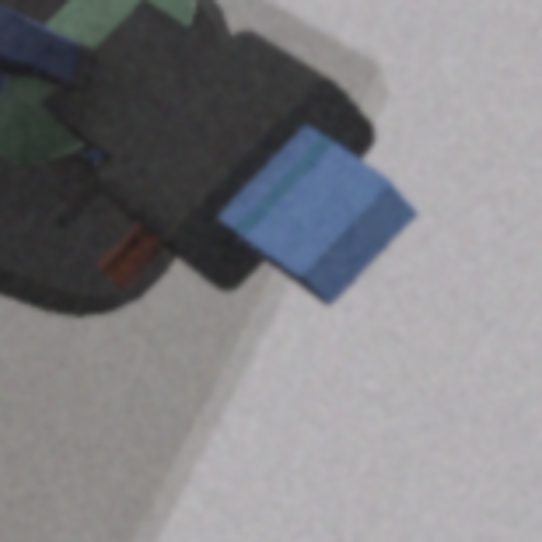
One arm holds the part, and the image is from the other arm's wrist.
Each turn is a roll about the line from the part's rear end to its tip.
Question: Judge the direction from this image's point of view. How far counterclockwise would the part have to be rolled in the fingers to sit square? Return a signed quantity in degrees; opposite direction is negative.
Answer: 21
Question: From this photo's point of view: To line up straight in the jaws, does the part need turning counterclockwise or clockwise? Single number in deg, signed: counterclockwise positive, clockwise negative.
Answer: 21
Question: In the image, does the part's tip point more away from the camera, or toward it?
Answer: Toward
